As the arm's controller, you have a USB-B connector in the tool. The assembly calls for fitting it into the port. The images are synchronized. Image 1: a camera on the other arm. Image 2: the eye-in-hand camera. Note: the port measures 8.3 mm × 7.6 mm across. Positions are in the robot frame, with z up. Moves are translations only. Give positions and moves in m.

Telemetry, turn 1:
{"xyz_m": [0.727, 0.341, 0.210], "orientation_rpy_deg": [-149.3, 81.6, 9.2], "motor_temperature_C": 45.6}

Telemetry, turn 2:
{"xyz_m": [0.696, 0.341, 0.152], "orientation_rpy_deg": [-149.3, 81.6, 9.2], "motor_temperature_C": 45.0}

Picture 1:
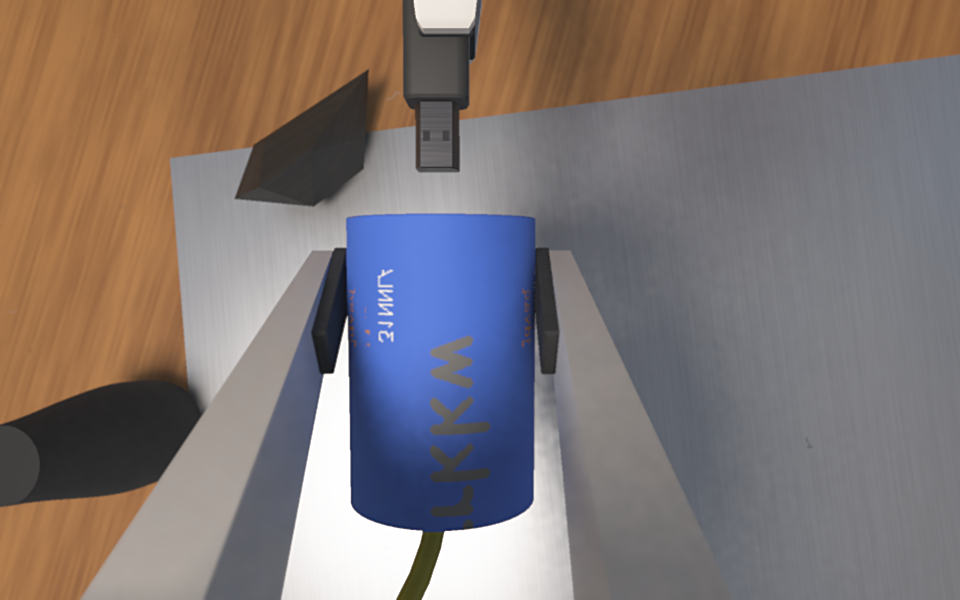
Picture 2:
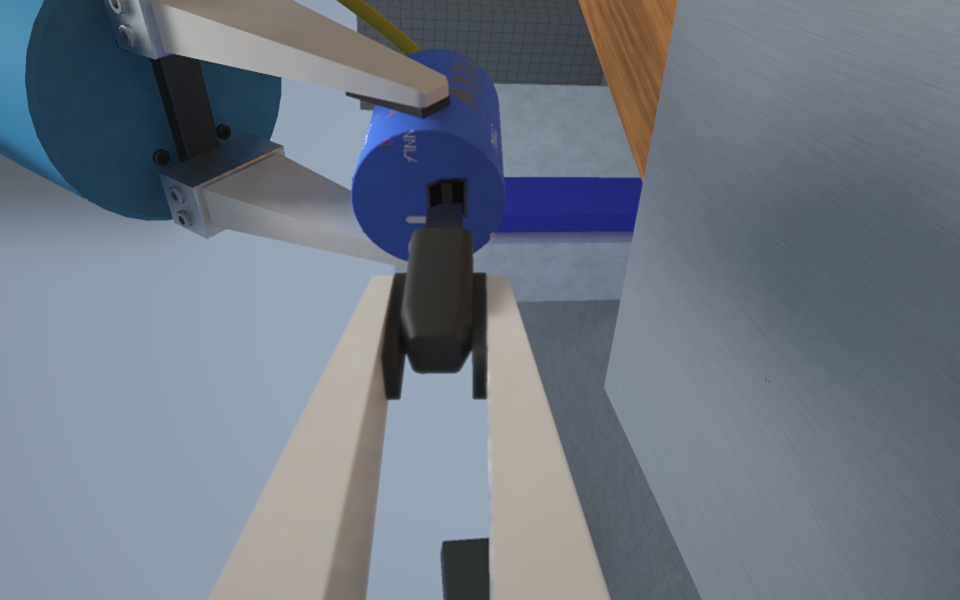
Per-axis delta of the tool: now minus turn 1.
[-0.031, 0.000, -0.058]
